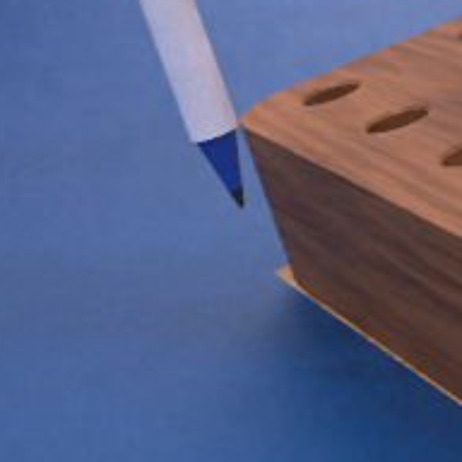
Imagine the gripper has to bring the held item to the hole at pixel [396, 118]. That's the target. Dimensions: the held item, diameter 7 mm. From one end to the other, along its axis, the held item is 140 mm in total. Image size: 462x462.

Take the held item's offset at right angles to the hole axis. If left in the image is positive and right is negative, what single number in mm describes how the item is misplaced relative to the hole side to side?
+25 mm

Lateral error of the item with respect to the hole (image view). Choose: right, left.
Left

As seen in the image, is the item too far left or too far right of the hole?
Too far left

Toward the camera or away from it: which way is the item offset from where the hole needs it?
Toward

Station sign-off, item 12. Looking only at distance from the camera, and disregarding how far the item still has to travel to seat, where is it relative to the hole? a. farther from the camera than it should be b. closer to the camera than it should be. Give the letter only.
b

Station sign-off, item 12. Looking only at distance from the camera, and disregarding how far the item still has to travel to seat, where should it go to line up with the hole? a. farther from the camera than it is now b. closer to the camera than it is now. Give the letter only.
a

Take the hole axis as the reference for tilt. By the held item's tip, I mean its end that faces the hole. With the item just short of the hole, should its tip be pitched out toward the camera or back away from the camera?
Back away from the camera
